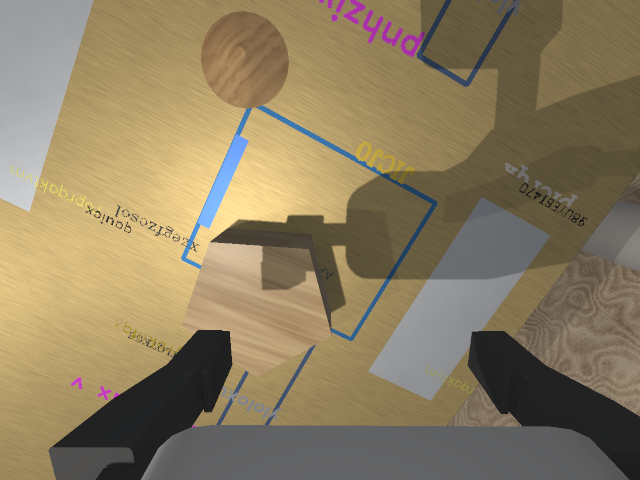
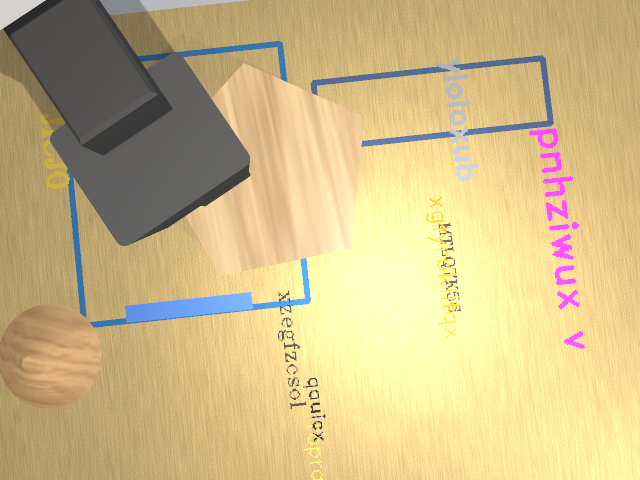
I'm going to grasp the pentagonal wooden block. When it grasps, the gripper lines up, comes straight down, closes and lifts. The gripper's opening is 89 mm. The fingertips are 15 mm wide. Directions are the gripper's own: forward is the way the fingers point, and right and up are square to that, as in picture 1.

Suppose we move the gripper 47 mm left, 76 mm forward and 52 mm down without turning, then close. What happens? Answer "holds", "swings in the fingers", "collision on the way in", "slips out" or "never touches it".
slips out

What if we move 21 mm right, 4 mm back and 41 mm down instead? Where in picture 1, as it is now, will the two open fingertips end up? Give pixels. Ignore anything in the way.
(288, 444) and (514, 445)

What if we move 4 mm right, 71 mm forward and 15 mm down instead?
(272, 301) and (421, 302)

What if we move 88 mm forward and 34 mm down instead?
(271, 317) and (405, 317)

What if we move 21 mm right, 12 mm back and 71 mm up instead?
(276, 152) and (588, 151)

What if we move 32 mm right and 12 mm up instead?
(316, 318) and (561, 318)

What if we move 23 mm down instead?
(235, 398) and (462, 399)

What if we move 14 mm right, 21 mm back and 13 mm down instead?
(258, 419) and (535, 420)
